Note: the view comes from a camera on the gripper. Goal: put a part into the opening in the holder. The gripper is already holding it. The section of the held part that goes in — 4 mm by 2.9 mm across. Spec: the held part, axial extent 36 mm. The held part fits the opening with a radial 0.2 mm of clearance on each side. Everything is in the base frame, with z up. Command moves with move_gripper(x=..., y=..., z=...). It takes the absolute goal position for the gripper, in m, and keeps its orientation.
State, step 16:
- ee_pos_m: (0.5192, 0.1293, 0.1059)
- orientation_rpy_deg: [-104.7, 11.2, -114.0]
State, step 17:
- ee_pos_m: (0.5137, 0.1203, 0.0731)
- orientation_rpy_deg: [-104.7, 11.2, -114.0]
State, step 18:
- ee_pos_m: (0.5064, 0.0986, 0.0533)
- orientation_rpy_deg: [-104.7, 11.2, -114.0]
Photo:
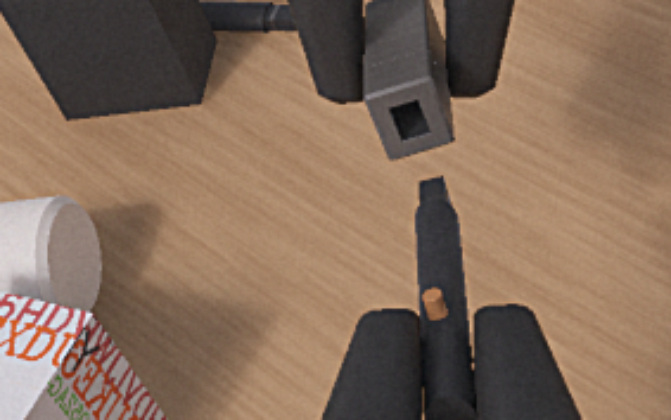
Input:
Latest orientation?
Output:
[-104.7, 11.2, -114.0]
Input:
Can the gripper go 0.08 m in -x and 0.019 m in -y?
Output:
move_gripper(x=0.4264, y=0.0796, z=0.0533)
